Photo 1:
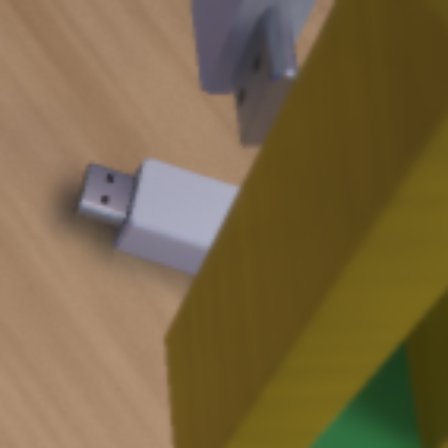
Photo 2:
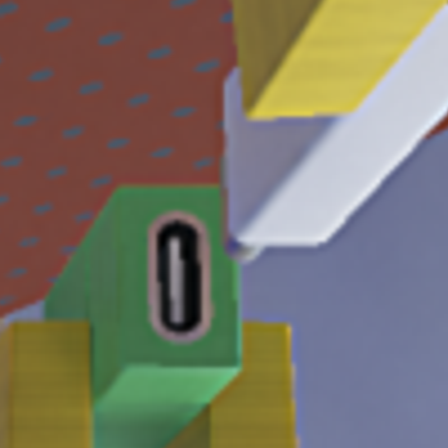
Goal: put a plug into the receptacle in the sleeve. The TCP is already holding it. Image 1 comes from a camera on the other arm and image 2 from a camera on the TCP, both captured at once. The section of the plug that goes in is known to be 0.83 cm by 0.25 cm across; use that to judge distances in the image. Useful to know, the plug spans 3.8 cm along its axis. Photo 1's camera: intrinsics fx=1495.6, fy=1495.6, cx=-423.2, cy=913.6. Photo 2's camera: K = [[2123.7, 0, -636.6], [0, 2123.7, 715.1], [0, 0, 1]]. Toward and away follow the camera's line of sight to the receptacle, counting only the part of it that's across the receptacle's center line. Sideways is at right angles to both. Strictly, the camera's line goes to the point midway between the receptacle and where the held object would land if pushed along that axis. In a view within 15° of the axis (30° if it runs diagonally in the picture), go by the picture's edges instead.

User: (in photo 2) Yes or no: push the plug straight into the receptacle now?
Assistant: Yes. It's lined up and straight, so push it straight in.
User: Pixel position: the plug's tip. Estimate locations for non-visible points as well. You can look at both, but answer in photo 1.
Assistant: [268, 112]
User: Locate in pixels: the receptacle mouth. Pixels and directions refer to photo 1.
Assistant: [286, 253]
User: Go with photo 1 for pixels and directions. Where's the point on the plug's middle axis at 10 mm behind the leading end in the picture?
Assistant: [255, 14]
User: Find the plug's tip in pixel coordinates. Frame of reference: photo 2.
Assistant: [238, 206]
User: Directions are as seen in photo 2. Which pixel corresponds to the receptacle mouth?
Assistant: [179, 276]
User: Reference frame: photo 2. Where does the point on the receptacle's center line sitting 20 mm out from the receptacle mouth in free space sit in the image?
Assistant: [270, 161]
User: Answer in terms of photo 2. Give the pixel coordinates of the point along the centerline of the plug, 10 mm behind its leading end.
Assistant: [290, 141]
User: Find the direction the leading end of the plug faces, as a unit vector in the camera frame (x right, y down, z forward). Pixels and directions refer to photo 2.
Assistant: [0.08, 0.17, 0.98]
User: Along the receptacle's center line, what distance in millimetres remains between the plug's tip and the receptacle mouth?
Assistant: 13.5 mm
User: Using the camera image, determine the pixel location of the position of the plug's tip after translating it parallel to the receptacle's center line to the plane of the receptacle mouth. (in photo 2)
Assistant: [179, 279]
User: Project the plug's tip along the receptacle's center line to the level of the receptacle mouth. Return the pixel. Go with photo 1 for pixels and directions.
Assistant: [287, 251]
